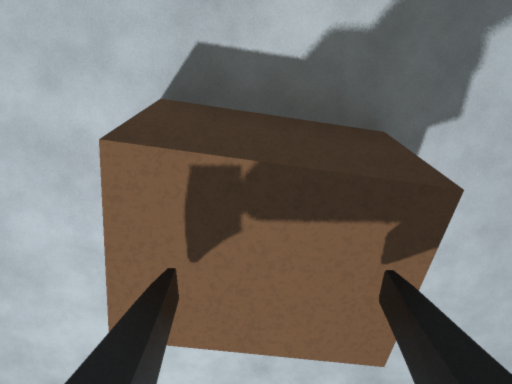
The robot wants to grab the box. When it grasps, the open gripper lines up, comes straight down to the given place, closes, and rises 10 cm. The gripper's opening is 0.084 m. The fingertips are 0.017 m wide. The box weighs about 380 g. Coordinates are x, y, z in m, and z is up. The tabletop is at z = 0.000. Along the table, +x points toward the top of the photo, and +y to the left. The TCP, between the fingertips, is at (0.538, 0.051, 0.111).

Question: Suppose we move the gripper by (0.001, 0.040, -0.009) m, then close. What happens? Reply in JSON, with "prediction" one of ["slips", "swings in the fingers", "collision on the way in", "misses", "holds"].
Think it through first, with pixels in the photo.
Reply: Open fingertips: (89, 267) and (284, 269)
Their height above the table: 0.102 m
Way in: clear.
Between the pads: nothing. They close 0.008 m short of it.
Answer: {"prediction": "misses"}

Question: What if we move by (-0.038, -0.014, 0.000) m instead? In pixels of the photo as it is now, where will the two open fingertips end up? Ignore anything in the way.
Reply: (216, 349) and (399, 350)

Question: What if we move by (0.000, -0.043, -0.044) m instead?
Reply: (275, 227) and (433, 228)

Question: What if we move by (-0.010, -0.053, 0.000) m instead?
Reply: (304, 301) and (501, 303)

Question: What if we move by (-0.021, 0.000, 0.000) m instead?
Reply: (182, 320) and (374, 321)

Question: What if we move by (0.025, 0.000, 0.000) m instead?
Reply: (171, 231) and (391, 233)

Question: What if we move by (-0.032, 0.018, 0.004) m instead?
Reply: (142, 347) and (332, 348)

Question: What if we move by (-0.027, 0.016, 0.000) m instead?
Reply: (148, 330) and (337, 332)
